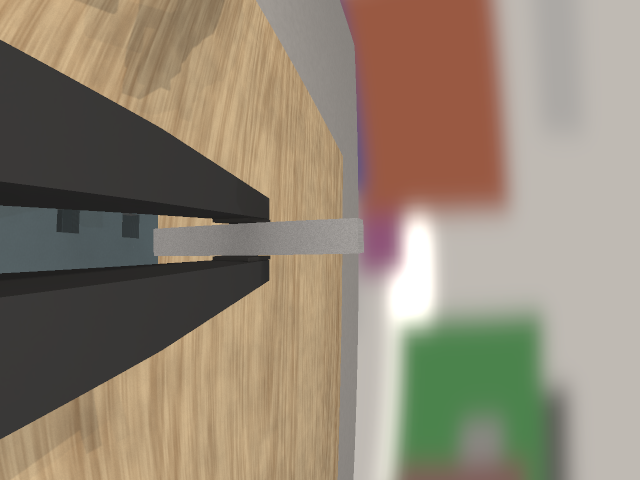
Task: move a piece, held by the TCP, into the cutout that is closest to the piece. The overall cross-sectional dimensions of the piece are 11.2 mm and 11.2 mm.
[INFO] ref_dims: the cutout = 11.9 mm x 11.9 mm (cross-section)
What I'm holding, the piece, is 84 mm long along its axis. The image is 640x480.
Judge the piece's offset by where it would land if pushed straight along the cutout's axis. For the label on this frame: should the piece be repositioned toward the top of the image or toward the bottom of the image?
Top
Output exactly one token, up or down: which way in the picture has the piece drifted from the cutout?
down
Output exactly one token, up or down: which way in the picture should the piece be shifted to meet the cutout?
up
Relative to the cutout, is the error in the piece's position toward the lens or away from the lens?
Toward the lens
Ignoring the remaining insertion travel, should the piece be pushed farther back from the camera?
Yes.
